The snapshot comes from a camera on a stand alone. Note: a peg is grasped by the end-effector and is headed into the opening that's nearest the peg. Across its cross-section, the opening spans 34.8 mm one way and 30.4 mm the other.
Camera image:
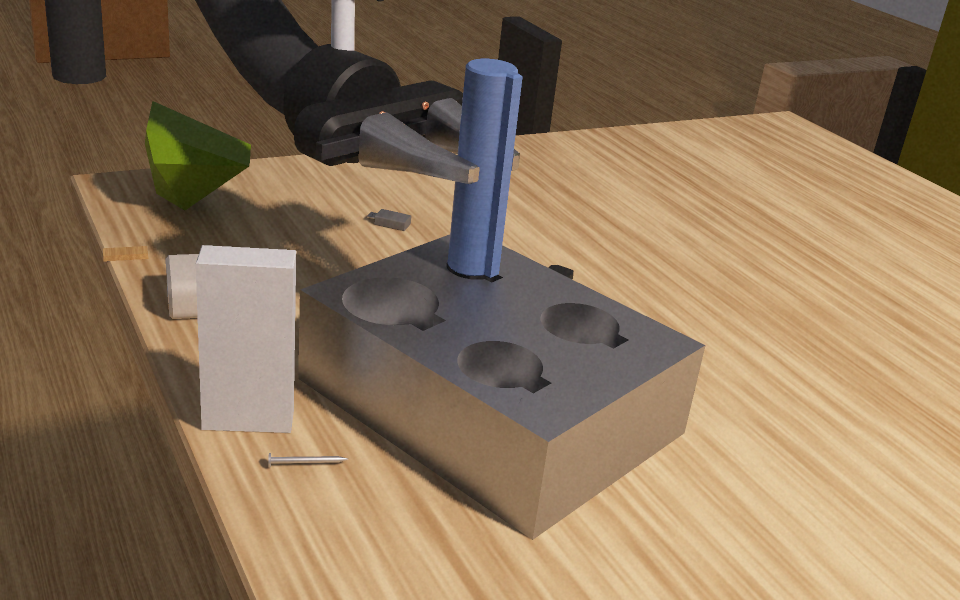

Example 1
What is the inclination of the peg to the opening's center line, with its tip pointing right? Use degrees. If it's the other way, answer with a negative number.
0
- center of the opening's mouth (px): x=472, y=267
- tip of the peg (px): x=471, y=265
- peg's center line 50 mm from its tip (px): x=479, y=185
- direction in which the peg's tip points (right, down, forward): [-0.10, 0.87, 0.49]
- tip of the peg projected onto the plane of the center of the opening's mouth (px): x=471, y=267
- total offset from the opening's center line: 1.1 mm
